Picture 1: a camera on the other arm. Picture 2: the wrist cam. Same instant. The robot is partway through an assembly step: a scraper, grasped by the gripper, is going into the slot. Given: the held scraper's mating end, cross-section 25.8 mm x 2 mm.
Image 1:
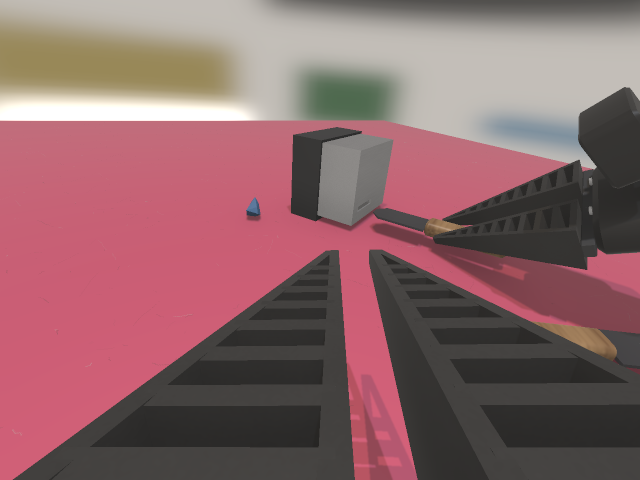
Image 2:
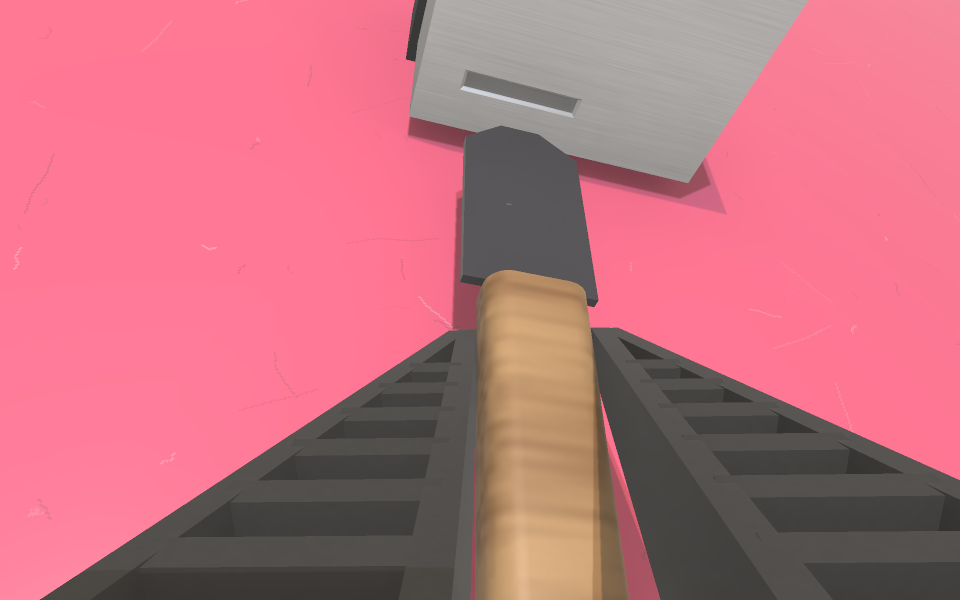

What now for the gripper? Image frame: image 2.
Move the scraper 1 mm right and 2 mm to the near side. Then push it straight in.

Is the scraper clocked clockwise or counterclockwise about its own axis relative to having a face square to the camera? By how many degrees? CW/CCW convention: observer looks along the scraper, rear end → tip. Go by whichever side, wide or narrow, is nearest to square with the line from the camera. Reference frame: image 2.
clockwise, 21°

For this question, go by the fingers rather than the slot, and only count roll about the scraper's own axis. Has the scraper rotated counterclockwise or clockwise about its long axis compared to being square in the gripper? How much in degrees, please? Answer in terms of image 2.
clockwise, 17°
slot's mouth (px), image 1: (364, 205)
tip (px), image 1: (374, 210)
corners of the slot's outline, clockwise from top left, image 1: (358, 207), (370, 199), (370, 202), (357, 211)
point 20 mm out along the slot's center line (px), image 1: (383, 210)
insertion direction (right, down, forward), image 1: [-0.85, -0.30, 0.43]
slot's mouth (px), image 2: (521, 94)
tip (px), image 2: (519, 131)
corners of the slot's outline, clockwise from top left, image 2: (467, 73), (578, 101), (572, 114), (463, 87)
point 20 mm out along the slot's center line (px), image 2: (525, 144)
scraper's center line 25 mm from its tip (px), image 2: (524, 202)
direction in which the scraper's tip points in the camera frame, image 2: [0.00, -0.75, 0.66]
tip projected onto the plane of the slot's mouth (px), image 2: (517, 104)
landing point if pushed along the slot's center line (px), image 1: (364, 207)
